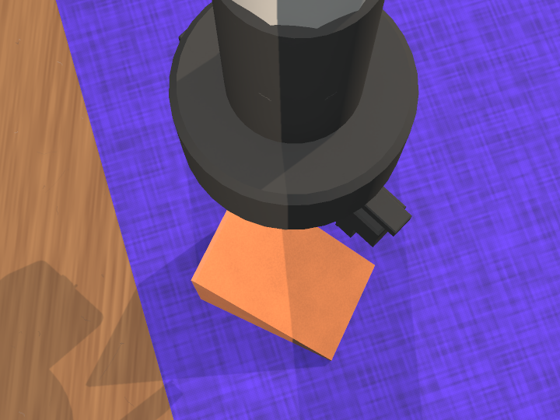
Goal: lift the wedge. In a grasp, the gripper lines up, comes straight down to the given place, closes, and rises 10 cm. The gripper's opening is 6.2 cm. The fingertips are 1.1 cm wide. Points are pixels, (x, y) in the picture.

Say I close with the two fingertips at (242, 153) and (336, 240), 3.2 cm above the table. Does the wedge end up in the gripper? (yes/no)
no
